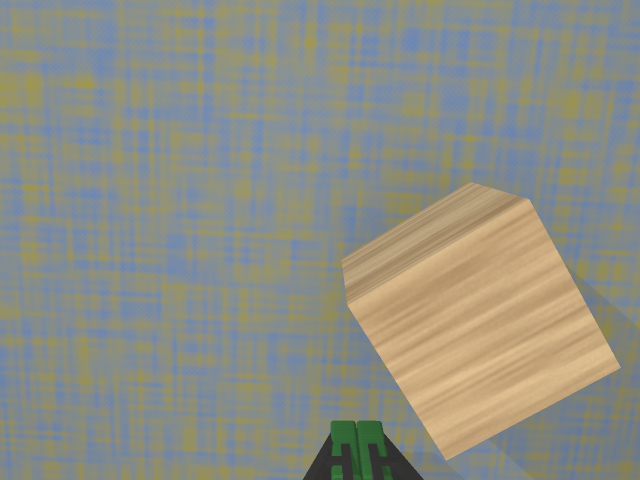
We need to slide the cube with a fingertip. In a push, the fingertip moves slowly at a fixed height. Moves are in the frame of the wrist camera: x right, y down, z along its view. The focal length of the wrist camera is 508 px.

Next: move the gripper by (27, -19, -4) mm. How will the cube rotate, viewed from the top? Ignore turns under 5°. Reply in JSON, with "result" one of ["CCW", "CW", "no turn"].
{"result": "CCW"}

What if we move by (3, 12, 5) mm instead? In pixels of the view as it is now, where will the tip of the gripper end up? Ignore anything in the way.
(364, 464)

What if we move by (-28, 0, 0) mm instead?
(264, 431)
